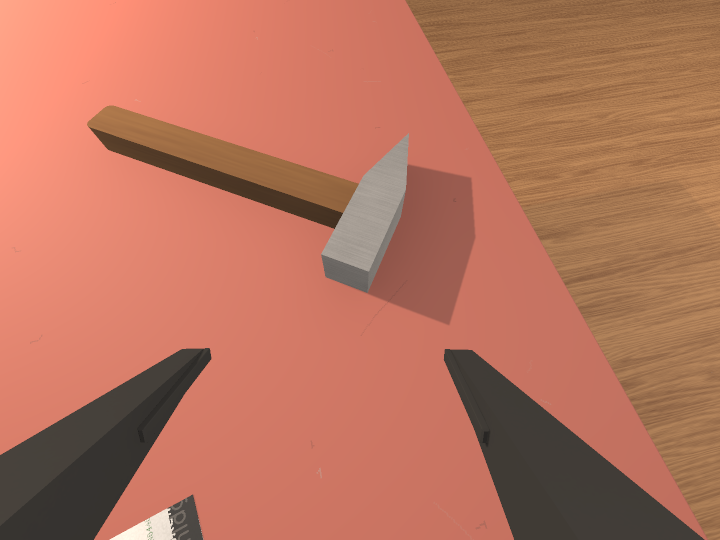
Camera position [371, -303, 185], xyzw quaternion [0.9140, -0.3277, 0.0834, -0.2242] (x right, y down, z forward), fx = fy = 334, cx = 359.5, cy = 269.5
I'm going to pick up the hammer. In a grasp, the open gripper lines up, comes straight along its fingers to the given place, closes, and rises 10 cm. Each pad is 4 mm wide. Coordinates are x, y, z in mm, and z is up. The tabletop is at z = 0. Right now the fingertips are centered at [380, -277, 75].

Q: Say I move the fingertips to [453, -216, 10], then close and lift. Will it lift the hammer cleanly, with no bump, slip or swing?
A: Yes.
